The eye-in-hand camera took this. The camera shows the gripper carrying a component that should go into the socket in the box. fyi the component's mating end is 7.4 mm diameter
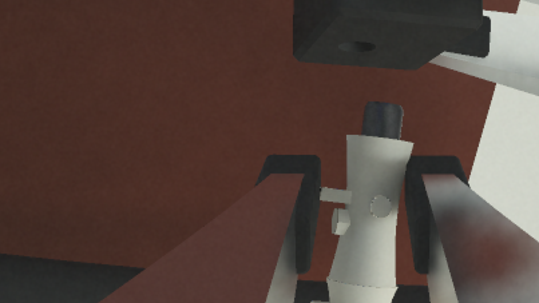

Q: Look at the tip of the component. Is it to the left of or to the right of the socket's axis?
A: Right
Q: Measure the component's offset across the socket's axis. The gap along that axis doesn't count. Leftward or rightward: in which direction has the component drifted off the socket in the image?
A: Rightward
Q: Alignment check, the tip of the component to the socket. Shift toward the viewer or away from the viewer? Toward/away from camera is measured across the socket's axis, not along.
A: Away
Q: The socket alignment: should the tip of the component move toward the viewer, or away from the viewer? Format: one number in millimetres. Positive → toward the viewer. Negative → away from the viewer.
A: -6.5
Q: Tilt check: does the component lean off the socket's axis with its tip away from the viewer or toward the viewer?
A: Toward
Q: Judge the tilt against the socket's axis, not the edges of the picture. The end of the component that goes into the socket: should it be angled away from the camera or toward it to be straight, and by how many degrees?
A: Away from the camera, 6°
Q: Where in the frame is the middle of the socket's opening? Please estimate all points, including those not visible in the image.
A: (357, 46)
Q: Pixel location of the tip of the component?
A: (384, 104)
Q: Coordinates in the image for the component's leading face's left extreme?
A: (367, 101)
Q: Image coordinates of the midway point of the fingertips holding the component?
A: (362, 178)
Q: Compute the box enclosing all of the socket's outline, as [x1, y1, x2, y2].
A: [338, 41, 376, 51]
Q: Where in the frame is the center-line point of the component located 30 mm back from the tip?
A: (364, 261)
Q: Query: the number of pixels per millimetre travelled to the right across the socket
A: 5.1
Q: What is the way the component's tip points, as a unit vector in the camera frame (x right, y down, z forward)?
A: [0.12, -0.99, 0.01]
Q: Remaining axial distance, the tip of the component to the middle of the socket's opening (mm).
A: 12.8 mm
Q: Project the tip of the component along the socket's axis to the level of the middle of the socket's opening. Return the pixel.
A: (384, 37)
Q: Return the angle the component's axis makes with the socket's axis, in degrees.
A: 9°
